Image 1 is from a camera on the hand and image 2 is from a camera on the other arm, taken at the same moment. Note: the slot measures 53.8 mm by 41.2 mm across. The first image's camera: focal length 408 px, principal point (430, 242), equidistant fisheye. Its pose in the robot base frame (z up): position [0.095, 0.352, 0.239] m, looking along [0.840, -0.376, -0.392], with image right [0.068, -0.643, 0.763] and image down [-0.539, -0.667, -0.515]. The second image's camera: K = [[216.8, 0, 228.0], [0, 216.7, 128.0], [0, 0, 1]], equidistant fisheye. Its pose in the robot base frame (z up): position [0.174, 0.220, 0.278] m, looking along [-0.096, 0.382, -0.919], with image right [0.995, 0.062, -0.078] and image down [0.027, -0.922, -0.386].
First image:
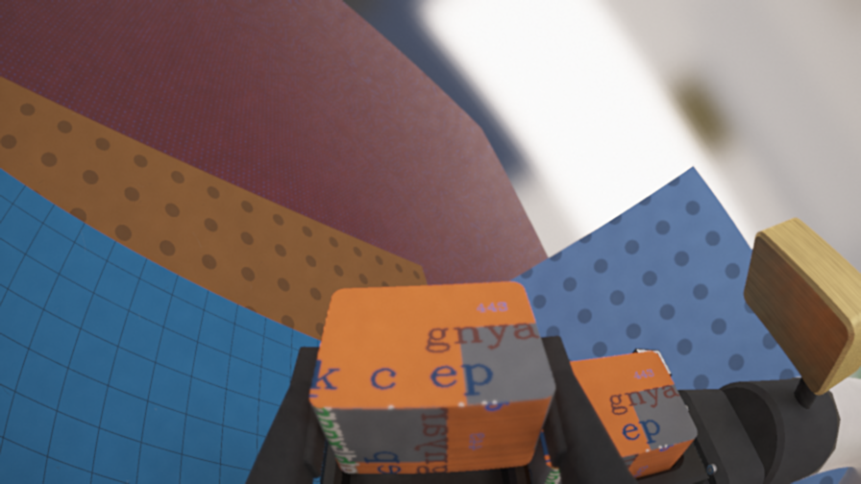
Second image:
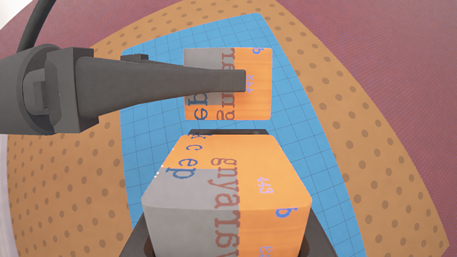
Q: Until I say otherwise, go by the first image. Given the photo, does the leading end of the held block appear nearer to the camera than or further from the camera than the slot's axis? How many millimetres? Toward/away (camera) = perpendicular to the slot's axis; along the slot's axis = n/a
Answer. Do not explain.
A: further, 0.1 mm

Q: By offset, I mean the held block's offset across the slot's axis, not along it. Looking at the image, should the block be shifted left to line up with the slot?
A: Yes
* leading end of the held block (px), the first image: (433, 412)
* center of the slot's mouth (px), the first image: (423, 448)
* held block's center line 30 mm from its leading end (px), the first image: (430, 343)
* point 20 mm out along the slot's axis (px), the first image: (420, 416)
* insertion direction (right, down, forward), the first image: [0.03, 0.84, 0.54]
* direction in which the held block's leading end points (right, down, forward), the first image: [0.03, 0.84, 0.54]
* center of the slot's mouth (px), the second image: (227, 143)
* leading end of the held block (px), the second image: (227, 109)
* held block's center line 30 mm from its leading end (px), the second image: (227, 55)
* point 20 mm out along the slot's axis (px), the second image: (227, 111)
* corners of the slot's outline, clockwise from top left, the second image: (199, 131), (256, 131), (269, 161), (185, 161)
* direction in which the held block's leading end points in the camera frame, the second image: [0.00, 0.96, 0.27]
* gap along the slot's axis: 21.9 mm
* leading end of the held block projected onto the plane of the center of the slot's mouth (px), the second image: (227, 145)
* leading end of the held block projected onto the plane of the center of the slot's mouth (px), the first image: (434, 447)
